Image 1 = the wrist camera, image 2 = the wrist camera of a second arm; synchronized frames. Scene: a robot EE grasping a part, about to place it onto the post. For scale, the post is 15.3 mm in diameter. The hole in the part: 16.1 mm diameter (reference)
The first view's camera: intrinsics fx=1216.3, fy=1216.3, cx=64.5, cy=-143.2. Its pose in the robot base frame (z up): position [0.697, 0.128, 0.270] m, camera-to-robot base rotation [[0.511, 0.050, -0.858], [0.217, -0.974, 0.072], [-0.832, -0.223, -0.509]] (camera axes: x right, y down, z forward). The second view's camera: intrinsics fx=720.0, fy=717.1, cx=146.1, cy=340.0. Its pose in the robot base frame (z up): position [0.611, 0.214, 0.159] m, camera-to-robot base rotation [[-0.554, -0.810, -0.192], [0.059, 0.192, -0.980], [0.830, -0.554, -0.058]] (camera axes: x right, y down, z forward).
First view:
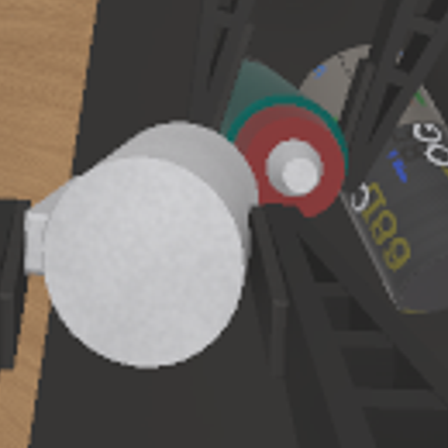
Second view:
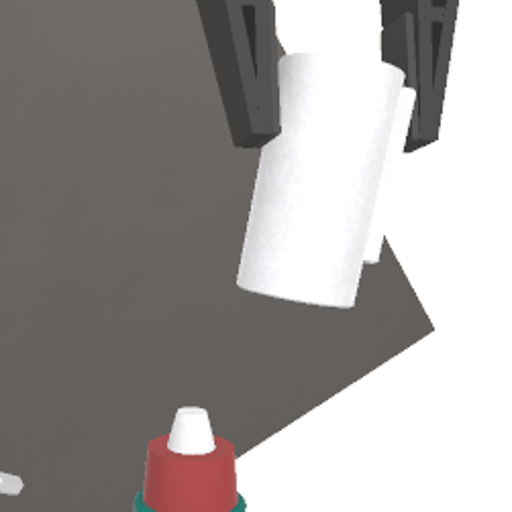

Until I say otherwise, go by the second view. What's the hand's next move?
Tilt the part's rear end 8.8 deg left, pivoting on its leading end. Move the part 15.2 mm left and 6.8 mm toward the camera. Then slide it straight on.
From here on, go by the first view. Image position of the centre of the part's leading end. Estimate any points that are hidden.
[181, 201]
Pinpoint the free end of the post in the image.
[300, 175]
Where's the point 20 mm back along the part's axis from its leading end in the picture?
[161, 231]
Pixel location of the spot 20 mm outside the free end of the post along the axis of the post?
[325, 205]
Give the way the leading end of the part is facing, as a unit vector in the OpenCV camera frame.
[0.20, 0.12, 0.97]
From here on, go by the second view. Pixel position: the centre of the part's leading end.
[293, 295]
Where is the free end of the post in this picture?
[191, 411]
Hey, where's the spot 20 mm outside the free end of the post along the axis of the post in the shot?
[195, 284]
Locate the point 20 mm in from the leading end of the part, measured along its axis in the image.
[320, 168]
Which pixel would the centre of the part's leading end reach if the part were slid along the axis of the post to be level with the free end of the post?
[288, 404]
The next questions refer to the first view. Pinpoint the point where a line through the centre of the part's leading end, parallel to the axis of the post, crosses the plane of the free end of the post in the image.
[174, 175]
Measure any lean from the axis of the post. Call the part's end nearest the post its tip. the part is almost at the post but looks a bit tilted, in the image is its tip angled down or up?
its tip is angled down.
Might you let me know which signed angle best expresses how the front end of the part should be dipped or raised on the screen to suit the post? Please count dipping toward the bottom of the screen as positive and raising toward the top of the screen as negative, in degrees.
-2.2°
